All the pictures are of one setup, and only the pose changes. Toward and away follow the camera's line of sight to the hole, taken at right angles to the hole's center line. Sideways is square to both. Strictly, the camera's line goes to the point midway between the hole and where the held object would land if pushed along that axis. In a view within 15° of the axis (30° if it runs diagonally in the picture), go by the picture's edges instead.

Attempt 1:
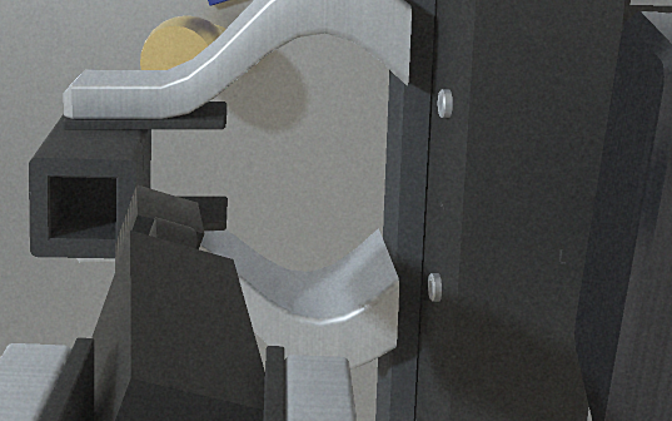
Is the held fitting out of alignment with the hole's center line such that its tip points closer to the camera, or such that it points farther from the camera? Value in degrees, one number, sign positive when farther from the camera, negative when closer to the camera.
2.1

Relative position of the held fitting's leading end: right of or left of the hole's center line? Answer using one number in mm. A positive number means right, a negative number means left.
11.9
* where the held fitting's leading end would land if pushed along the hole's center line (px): (160, 204)
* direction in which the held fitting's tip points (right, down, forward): [-0.18, -0.23, 0.96]

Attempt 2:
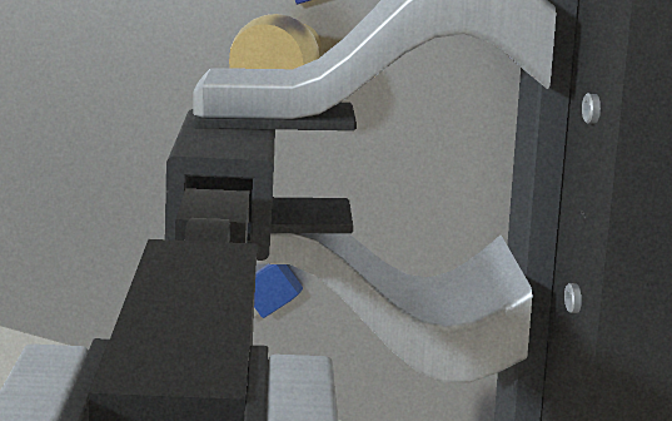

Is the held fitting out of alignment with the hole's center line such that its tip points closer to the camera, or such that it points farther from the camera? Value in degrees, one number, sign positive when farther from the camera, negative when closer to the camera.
0.0

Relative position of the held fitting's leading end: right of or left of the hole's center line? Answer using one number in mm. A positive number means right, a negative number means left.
0.0
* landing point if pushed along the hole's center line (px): (218, 209)
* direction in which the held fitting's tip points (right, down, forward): [-0.01, -0.23, 0.97]

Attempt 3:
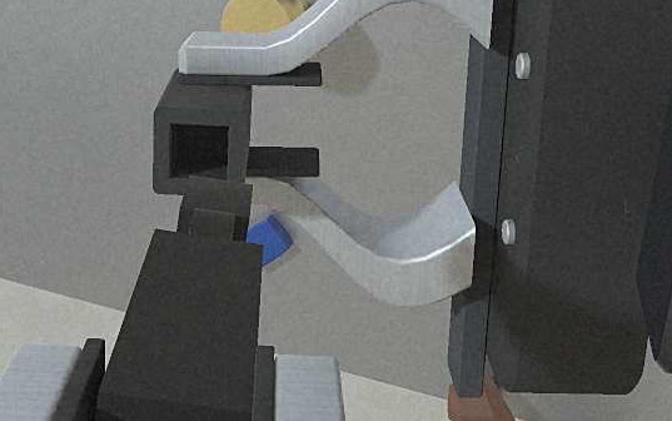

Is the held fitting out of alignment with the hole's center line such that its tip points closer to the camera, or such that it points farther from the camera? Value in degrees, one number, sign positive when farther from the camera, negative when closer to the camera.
0.0

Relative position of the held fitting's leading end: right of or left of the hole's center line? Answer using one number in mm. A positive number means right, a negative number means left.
5.2
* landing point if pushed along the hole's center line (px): (228, 150)
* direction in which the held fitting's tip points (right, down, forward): [-0.01, -0.27, 0.96]

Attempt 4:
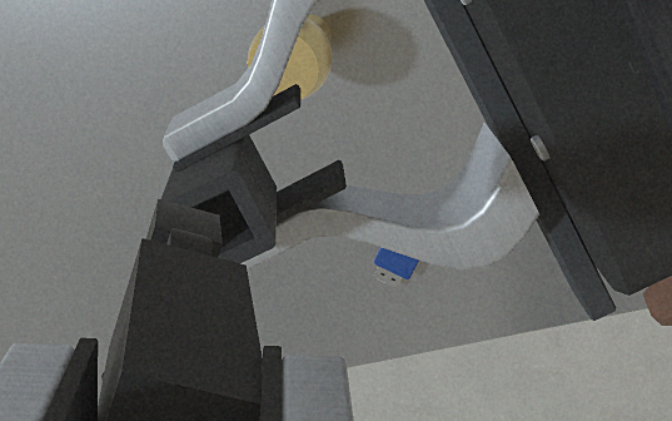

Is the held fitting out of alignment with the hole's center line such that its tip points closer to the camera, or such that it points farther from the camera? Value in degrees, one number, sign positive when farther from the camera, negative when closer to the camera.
4.6

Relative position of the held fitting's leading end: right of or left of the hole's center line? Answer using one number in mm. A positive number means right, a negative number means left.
-5.9
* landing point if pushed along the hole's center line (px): (194, 182)
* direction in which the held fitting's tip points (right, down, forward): [-0.12, -0.18, 0.98]

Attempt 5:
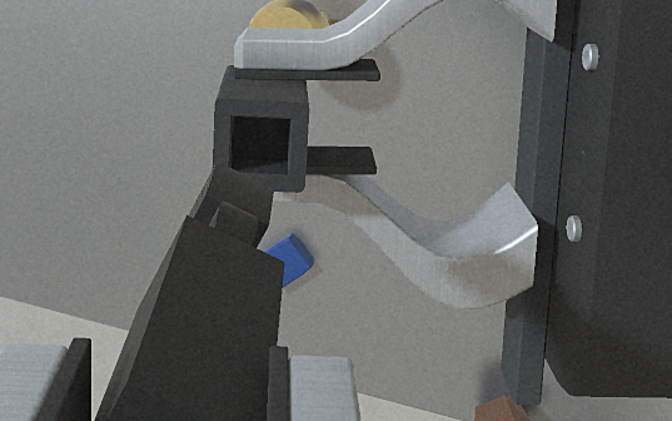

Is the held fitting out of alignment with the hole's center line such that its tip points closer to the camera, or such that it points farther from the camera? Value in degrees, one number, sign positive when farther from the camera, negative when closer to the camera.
-3.9

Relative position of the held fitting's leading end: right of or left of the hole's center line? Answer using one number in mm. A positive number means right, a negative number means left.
-3.6
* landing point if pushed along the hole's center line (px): (239, 154)
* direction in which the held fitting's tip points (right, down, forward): [0.03, -0.29, 0.96]

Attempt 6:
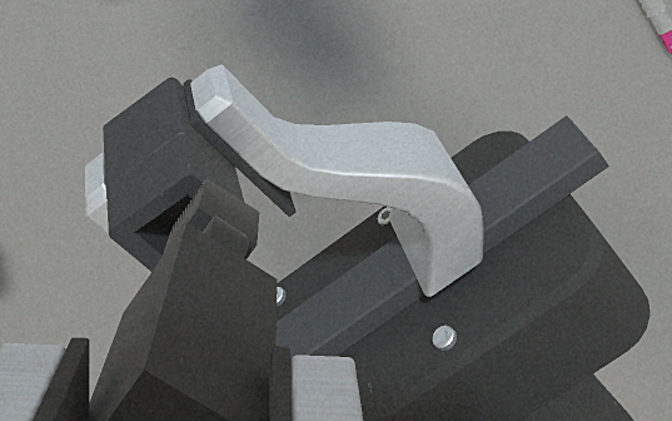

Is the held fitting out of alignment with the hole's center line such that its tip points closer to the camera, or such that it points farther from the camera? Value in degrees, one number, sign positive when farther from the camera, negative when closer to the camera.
19.4

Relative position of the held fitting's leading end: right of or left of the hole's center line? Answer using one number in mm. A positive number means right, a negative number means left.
5.7
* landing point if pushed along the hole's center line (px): (213, 209)
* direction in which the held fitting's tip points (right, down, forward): [-0.01, -0.23, 0.97]

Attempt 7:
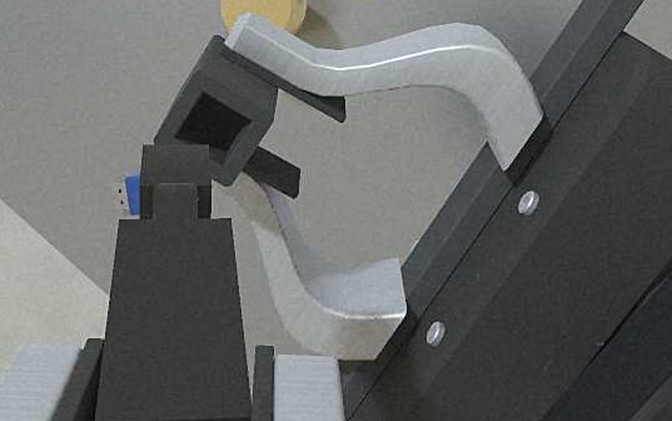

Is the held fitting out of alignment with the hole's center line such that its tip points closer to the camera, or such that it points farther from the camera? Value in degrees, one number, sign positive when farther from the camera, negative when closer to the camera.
-2.4

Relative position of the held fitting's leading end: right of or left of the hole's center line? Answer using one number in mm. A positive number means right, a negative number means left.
-3.4
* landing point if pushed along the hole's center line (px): (199, 114)
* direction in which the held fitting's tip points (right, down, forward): [-0.12, -0.38, 0.92]
